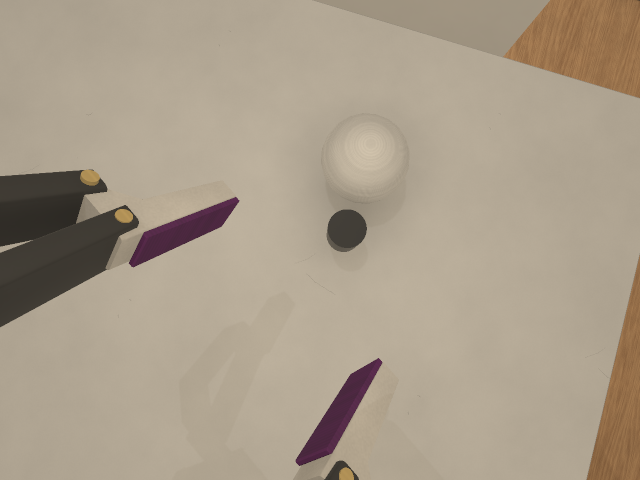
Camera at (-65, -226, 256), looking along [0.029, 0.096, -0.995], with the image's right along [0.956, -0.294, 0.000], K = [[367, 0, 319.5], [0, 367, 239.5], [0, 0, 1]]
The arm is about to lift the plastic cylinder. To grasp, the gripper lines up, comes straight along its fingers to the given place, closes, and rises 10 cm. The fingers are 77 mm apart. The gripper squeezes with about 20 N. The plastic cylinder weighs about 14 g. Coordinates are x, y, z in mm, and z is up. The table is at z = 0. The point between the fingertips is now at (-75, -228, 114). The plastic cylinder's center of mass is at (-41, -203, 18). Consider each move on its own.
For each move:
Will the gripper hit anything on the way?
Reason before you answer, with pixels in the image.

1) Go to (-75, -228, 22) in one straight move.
Path of the gripper's tip: (296, 288) to (305, 283)
Height above the table: 114 mm to 22 mm
Nothing is in the way.
Answer: No.

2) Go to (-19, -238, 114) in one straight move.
Path of the gripper's tip: (296, 288) to (442, 271)
Height above the table: 114 mm to 114 mm
Nothing is in the way.
Answer: No.
